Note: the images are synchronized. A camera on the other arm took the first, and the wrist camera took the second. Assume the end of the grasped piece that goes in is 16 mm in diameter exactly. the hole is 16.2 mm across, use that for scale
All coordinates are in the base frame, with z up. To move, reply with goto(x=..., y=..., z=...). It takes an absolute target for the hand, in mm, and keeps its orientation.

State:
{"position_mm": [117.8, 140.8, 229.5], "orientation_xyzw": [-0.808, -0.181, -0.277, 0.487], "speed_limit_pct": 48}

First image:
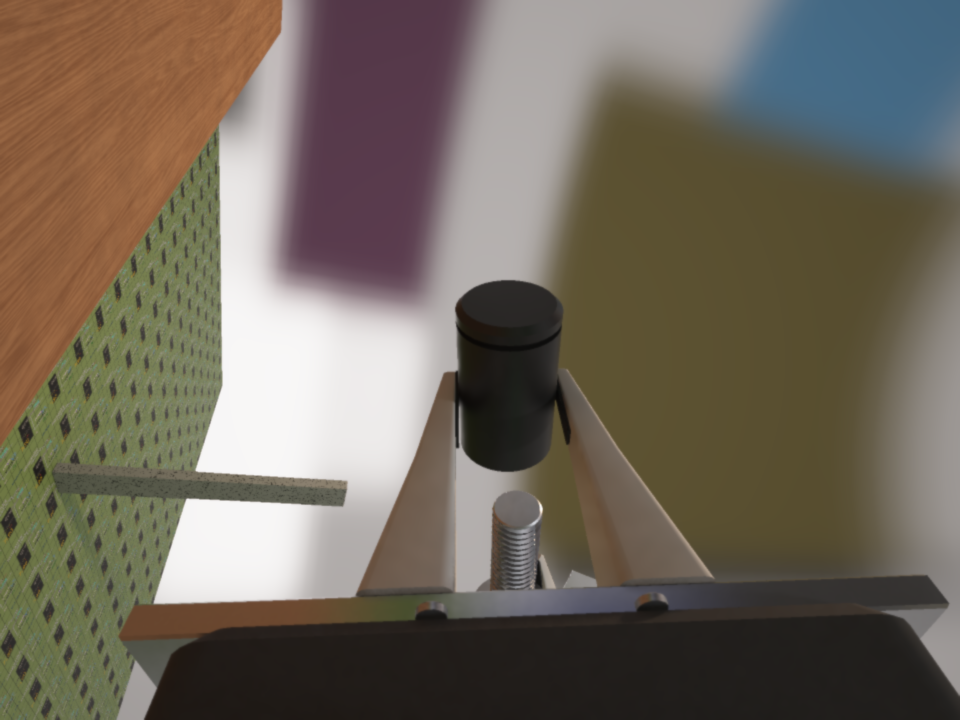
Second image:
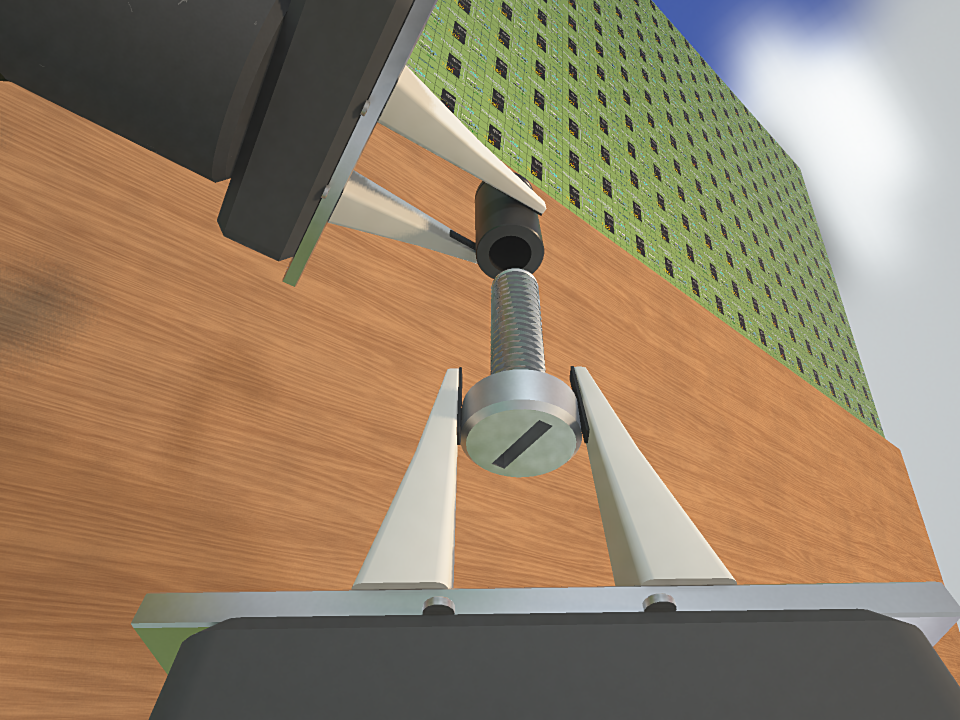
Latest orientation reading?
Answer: [-0.808, -0.181, -0.277, 0.487]
